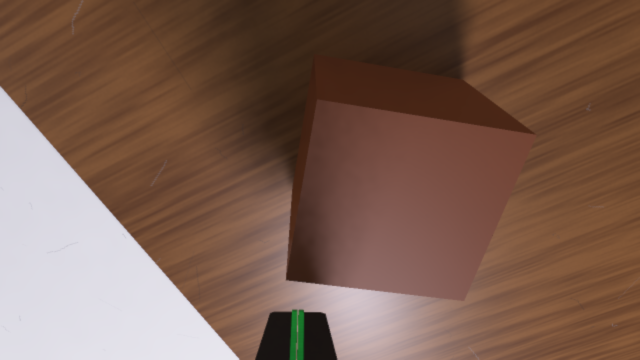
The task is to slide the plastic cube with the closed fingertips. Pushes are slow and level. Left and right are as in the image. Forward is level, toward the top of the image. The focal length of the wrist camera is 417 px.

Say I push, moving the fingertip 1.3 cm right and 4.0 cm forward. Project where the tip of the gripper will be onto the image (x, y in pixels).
(348, 205)

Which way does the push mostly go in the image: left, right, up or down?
up

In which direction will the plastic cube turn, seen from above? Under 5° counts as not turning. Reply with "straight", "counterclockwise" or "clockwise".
clockwise

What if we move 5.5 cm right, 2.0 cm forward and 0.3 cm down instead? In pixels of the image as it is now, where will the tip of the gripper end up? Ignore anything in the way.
(494, 259)

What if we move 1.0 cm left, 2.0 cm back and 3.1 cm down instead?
(273, 299)

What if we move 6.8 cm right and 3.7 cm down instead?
(482, 244)
